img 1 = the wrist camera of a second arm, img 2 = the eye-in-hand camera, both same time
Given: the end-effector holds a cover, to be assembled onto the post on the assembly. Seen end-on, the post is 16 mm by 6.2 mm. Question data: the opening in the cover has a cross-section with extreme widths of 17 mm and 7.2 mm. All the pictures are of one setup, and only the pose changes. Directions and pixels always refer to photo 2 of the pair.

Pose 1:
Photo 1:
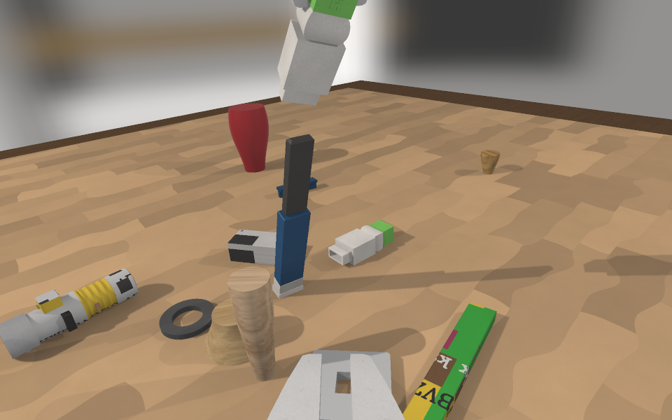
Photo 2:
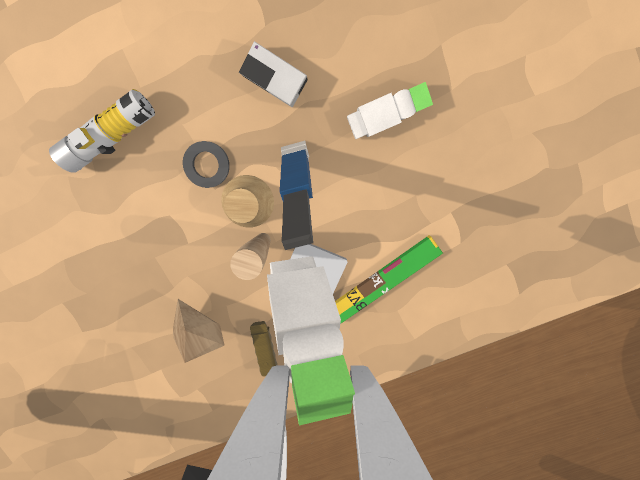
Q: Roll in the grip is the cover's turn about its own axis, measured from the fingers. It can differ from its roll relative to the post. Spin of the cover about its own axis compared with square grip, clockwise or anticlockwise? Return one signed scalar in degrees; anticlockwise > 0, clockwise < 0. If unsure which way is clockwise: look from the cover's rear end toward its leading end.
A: -1.8
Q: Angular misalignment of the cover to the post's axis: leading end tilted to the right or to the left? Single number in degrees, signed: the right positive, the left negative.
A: -9.7
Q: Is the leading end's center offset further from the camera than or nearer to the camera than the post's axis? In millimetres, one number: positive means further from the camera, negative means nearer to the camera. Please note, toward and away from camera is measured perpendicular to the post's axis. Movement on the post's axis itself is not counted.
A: -3
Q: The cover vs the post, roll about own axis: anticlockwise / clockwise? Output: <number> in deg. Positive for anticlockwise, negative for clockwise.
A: -14.4
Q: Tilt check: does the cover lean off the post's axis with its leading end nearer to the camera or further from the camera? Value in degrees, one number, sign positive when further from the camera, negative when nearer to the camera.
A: -10.6

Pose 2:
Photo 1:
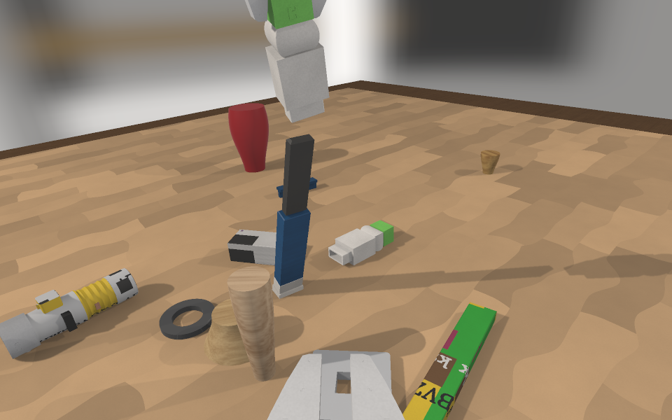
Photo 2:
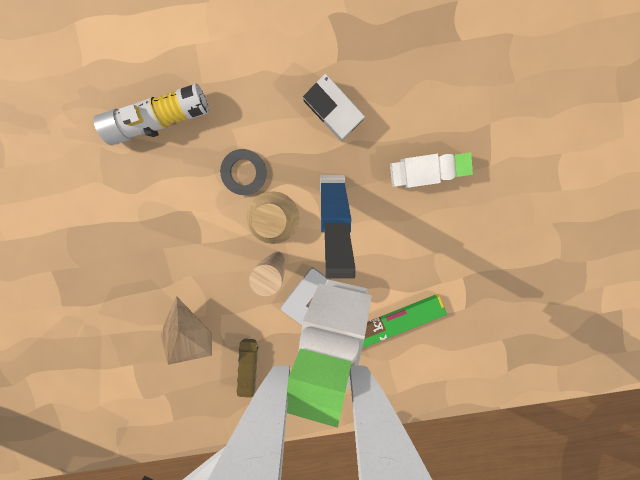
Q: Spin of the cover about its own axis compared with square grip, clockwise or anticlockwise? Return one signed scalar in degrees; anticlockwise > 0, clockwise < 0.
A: -6.8
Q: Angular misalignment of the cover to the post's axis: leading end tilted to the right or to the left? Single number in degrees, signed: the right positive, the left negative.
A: 12.6
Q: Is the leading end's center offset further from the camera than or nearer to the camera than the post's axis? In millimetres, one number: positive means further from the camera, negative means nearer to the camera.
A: 0
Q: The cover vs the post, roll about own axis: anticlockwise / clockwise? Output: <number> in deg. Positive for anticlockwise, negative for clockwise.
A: -6.4
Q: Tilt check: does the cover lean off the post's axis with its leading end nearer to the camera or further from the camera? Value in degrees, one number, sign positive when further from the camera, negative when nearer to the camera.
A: 4.4

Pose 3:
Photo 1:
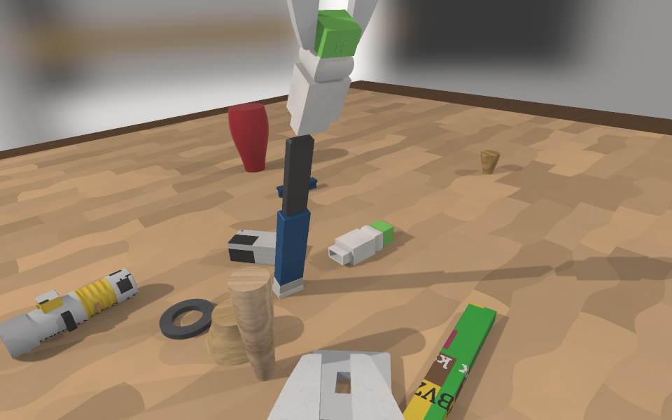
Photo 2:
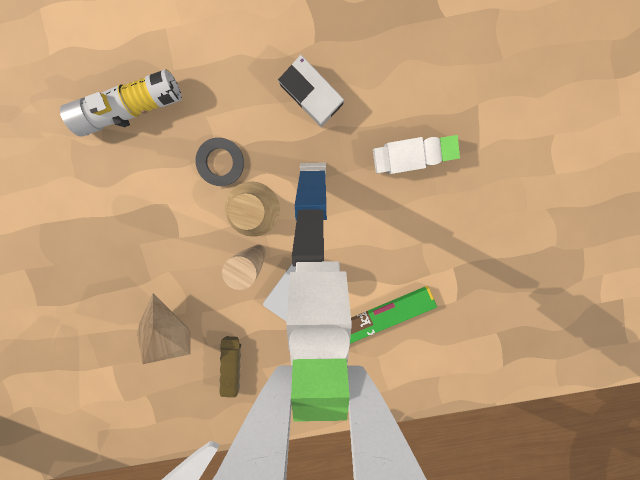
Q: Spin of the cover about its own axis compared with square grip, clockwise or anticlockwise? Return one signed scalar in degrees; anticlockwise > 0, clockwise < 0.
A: -0.1
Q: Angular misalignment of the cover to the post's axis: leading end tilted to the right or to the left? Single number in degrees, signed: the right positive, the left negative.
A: -1.4
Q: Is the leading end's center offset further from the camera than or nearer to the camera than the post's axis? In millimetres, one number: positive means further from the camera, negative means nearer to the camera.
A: 0
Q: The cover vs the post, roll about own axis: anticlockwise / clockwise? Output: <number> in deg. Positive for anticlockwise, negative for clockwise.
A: -1.3
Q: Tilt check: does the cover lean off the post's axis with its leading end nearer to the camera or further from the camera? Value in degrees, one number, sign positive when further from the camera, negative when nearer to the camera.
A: -11.7

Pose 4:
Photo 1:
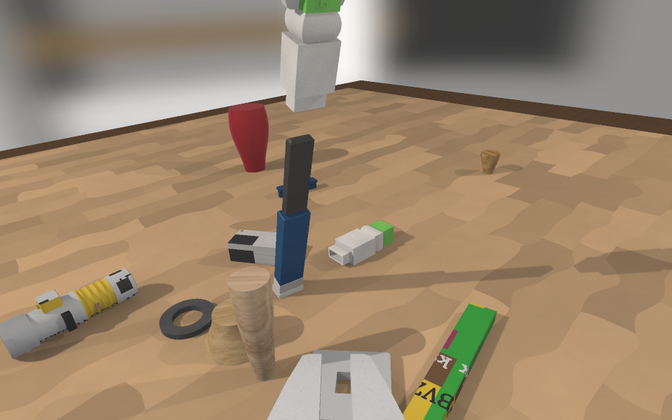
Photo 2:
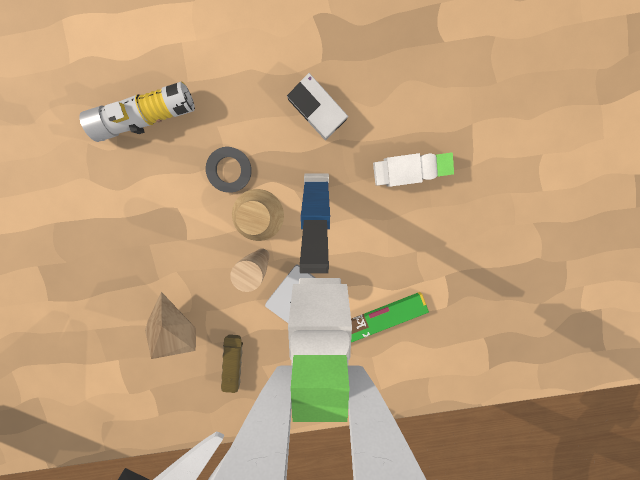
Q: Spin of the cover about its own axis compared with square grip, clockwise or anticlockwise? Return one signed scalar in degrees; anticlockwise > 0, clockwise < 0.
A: 0.0
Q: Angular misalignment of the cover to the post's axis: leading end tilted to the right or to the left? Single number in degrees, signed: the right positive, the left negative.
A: 0.0
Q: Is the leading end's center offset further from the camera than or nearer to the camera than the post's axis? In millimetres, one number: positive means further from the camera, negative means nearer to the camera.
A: -3
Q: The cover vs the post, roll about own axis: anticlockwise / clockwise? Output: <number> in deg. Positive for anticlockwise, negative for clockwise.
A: 0.6
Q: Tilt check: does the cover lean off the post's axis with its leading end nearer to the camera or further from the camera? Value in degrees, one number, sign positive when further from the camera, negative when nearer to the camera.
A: 0.0

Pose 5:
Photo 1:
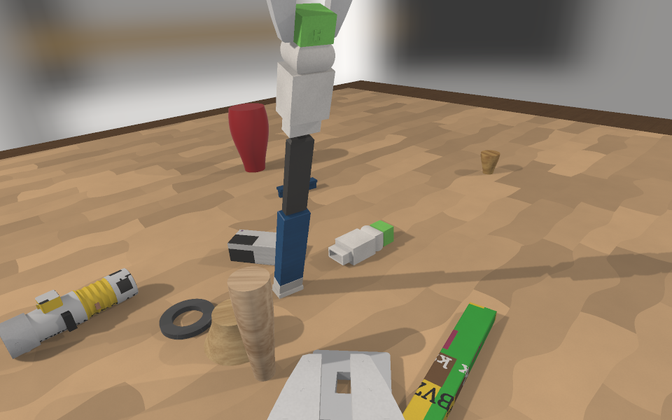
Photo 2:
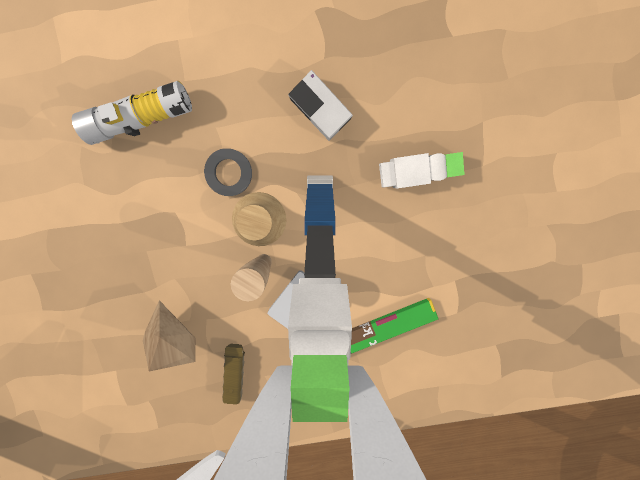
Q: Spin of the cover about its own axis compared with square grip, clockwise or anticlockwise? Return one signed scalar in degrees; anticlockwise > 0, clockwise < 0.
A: 0.0
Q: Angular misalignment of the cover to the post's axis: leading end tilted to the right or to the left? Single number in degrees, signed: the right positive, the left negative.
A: 0.0
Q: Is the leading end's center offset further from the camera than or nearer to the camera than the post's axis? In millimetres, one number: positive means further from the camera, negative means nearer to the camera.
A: 0
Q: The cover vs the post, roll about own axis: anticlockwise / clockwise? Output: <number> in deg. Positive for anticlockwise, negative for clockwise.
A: 0.0
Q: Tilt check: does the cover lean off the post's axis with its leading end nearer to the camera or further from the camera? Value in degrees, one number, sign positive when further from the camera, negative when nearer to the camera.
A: 0.0

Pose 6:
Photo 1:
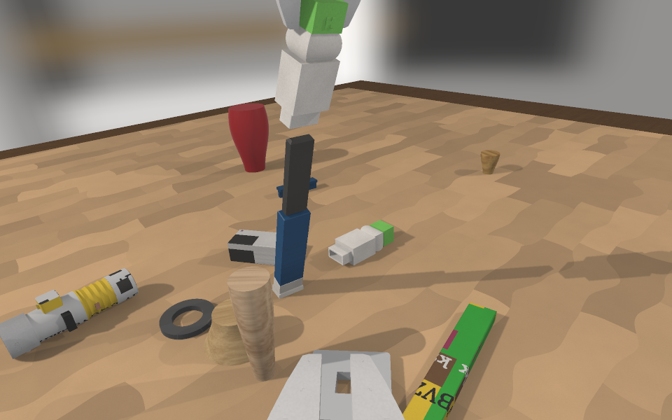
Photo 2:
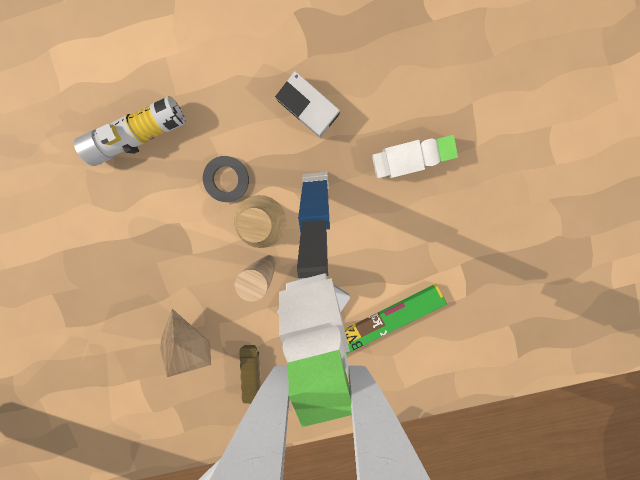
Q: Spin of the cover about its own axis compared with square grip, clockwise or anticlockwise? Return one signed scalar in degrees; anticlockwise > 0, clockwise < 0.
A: 13.5
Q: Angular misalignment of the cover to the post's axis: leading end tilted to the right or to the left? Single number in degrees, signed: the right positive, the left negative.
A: -5.9
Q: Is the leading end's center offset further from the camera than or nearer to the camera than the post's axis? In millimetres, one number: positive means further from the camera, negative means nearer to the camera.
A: 0
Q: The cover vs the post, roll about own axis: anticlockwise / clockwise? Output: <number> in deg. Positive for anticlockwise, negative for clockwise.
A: 7.4
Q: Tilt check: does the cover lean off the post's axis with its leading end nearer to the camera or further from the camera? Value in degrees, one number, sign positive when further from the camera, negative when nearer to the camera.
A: 0.0
